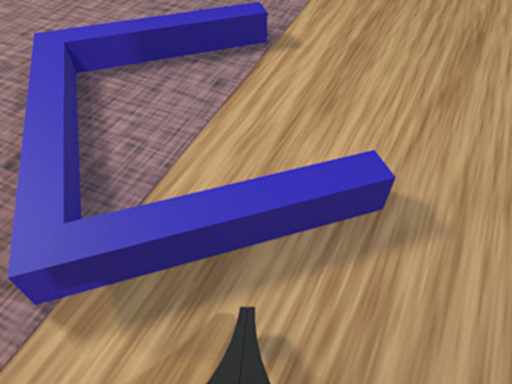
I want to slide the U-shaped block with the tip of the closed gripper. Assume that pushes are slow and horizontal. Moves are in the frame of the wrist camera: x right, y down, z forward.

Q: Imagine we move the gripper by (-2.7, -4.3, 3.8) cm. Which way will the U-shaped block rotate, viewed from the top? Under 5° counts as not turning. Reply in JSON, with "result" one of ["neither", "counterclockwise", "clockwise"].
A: {"result": "neither"}

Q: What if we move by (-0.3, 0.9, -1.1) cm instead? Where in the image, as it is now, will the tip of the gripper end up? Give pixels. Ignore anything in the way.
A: (236, 357)

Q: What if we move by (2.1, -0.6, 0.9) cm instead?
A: (306, 290)

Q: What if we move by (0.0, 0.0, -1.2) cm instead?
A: (246, 329)

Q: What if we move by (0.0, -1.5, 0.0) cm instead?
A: (247, 270)
